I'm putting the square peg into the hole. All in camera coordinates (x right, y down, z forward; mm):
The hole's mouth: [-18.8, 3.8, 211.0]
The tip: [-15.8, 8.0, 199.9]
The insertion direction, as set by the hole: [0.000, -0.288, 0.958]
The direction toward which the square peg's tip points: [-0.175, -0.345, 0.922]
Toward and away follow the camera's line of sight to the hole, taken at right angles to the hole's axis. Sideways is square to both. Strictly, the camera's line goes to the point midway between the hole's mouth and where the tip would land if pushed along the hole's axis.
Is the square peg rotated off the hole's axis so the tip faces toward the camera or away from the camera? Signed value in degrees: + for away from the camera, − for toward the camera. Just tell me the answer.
-1
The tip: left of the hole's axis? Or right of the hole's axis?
right
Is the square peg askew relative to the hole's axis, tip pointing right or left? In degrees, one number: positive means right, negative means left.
-11
